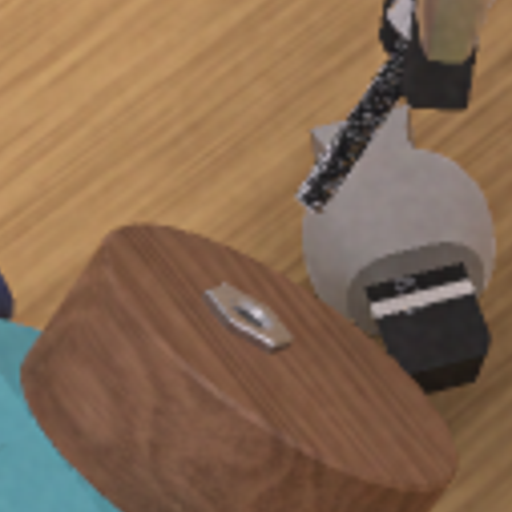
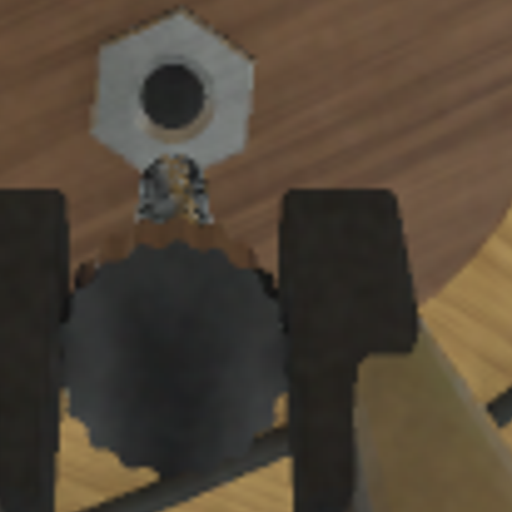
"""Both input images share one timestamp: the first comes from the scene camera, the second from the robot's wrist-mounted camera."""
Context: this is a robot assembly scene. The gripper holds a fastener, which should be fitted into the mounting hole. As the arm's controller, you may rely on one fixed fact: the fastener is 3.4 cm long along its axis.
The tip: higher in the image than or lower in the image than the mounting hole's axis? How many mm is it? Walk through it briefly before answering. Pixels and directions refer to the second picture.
Tip at (173,186), mounting hole at (172,99)
Gap along the axis ≈ 18.6 mm
Pushed straight in, it lands at (173,128)
Its miss has a component of 29.4 px down in the image
Scale that way ≈ 12.12 px/mm
Offset = 29.4 / 12.12 = 2.4 mm
Answer: lower, 2.4 mm
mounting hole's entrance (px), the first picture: (251,313)
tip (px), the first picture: (308,203)
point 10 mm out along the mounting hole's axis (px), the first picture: (289,258)
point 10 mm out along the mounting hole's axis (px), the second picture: (172,125)
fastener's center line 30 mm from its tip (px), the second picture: (173,332)
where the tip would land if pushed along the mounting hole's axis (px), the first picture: (237,306)
